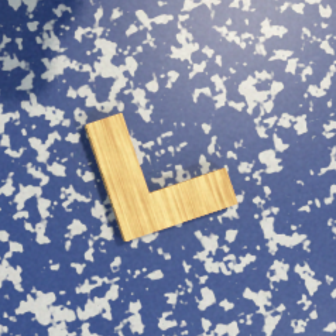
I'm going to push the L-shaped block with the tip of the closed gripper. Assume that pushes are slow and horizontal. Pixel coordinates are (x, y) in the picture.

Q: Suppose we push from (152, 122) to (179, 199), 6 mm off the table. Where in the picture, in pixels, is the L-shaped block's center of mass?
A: (149, 185)

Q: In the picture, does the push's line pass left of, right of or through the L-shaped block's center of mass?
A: Right of it

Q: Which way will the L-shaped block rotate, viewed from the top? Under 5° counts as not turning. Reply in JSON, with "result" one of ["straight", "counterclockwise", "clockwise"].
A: {"result": "clockwise"}
